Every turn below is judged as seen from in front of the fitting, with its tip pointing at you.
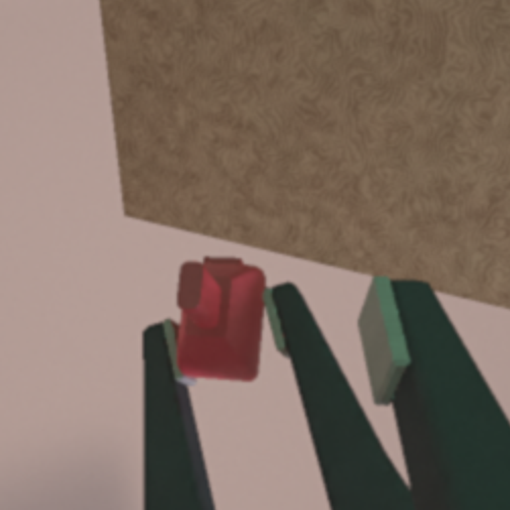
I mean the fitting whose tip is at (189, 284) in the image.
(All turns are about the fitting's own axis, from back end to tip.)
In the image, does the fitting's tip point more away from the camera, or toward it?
Toward
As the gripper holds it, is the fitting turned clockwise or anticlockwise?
Clockwise
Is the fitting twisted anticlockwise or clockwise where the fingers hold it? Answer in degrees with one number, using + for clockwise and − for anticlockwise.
20
